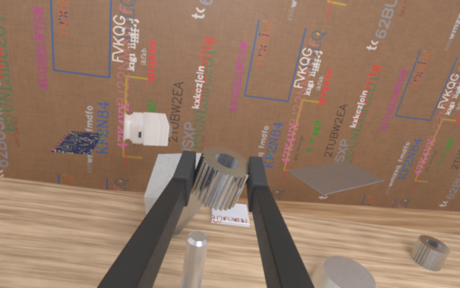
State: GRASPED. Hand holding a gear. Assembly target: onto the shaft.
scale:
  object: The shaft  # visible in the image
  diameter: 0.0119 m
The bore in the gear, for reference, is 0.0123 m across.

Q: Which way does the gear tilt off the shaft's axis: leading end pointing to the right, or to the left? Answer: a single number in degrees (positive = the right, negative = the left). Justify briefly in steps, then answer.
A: Leading end at (213, 192)
20 mm back along its center line: (226, 162)
If it were straight, that would be at (219, 158)
The difference has a component of 7.6 px to the right
At about 1.99 px/mm, that's 7.6 / 1.99 = 3.8 mm
Its back end leans asin(3.8 / 20) = 11° that way, so its leading end points to the left
Answer: -11

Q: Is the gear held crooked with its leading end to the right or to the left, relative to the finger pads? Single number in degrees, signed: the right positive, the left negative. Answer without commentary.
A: -15

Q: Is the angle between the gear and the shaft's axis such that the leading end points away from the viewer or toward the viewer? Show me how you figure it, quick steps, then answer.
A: Leading end at (213, 192)
20 mm back along its center line: (226, 162)
If it were straight, that would be at (219, 158)
The difference has a component of 1.9 px toward the viewer
At about 0.82 px/mm, that's 1.9 / 0.82 = 2.3 mm
Its back end leans asin(2.3 / 20) = 7° that way, so its leading end points away from the viewer
Answer: Away

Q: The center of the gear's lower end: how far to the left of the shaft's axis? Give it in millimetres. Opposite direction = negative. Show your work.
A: Leading end at (213, 192), shaft at (198, 236)
Gap along the axis ≈ 24.4 mm
Pushed straight on, it lands at (206, 230)
Its miss has a component of 7.5 px to the right
Scale that way ≈ 1.82 px/mm
Offset = 7.5 / 1.82 = 4.1 mm
Answer: -4.1

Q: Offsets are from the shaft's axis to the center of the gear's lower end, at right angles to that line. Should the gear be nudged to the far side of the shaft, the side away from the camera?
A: No
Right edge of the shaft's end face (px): (206, 237)
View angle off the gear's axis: 54°
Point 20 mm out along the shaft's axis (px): (203, 204)
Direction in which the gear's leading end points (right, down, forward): [-0.34, 0.83, 0.45]
